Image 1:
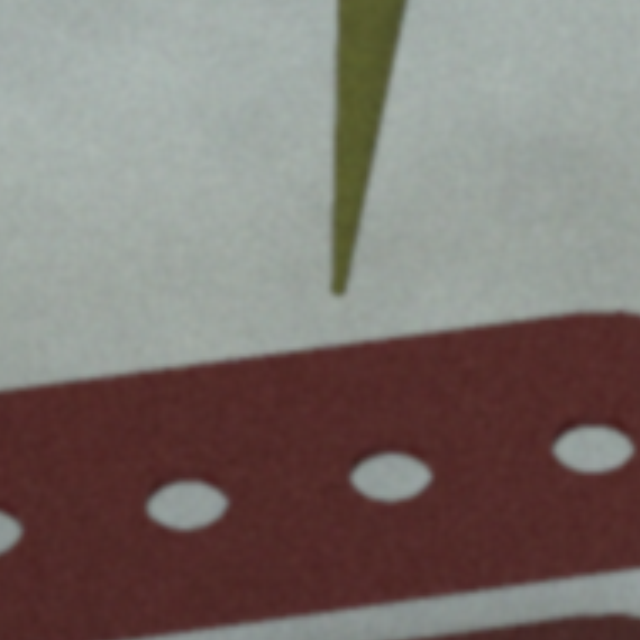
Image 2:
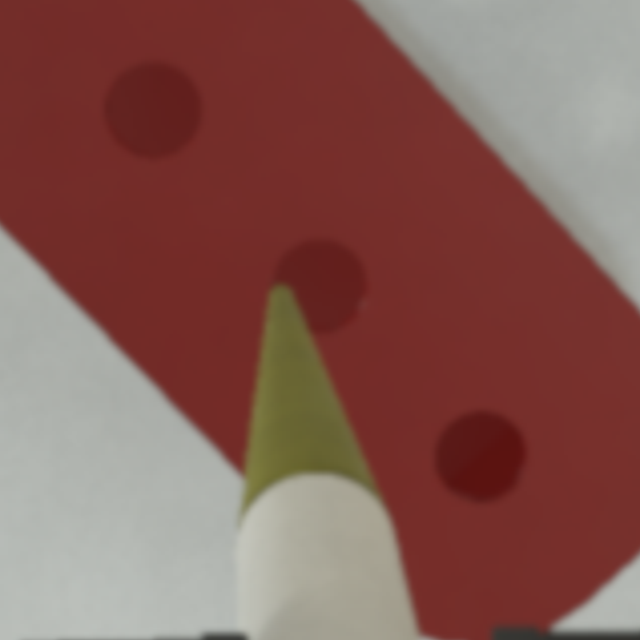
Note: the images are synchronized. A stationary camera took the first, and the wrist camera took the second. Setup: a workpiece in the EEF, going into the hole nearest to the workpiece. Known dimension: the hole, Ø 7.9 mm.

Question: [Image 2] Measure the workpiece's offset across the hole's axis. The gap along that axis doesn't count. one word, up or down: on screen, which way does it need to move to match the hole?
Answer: down
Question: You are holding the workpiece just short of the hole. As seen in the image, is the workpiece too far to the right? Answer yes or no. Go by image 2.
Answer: No
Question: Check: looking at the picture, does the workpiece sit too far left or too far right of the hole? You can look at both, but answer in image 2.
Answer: Too far left
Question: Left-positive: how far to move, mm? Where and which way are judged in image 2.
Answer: -2.8 mm
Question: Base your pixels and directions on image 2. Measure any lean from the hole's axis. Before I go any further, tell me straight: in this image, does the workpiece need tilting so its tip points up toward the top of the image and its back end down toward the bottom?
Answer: No
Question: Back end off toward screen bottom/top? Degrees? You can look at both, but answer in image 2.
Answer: Toward screen bottom, 6°
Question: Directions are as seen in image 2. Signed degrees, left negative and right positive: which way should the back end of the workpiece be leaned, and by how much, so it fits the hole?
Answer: -3°
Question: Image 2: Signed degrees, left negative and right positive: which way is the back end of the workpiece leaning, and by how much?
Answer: +3°
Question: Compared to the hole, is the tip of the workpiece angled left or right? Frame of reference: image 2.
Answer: Left.
